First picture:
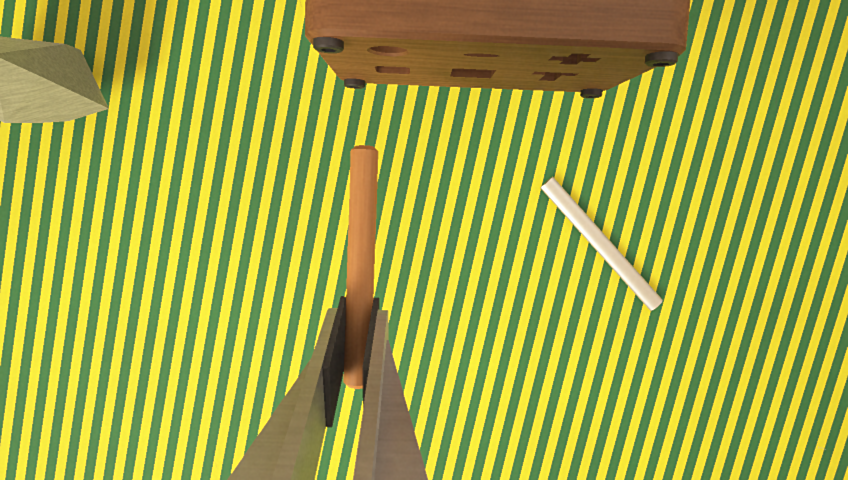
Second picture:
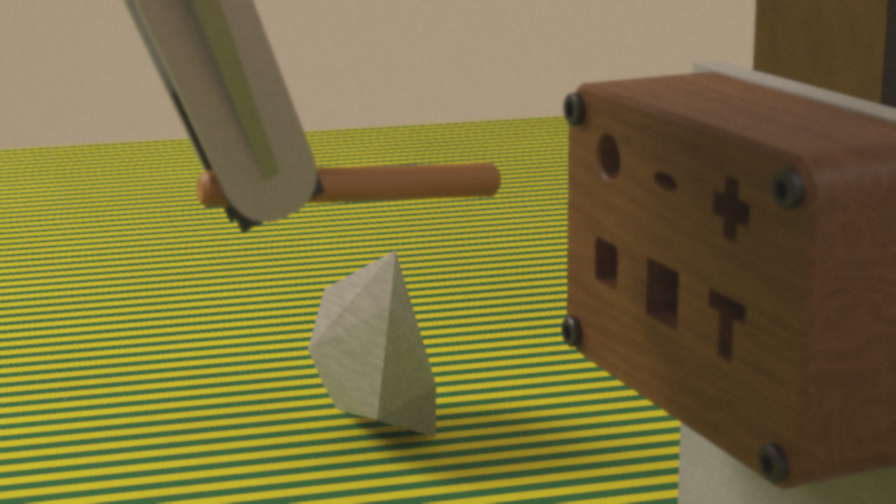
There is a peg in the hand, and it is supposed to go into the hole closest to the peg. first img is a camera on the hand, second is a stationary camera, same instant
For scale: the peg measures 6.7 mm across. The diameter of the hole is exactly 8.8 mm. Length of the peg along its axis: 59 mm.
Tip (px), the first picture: (364, 146)
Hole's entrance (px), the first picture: (388, 51)
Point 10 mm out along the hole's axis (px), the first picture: (387, 95)
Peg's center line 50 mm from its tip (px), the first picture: (358, 349)
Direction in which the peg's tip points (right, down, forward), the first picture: [0.04, -1.00, -0.04]
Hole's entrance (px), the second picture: (608, 157)
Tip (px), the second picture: (496, 179)
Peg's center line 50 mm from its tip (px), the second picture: (248, 187)
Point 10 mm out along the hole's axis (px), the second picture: (562, 162)
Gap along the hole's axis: 22 mm
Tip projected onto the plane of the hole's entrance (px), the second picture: (595, 168)
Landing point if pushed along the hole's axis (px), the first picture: (367, 53)
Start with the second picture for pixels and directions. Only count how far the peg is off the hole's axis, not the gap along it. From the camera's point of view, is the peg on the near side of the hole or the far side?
The far side.
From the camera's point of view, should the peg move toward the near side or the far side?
Toward the near side.
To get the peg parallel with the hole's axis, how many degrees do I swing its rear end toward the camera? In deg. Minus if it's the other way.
-1
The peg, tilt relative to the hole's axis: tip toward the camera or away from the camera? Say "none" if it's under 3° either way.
none
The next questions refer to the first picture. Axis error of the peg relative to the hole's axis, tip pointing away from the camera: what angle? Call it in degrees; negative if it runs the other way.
4
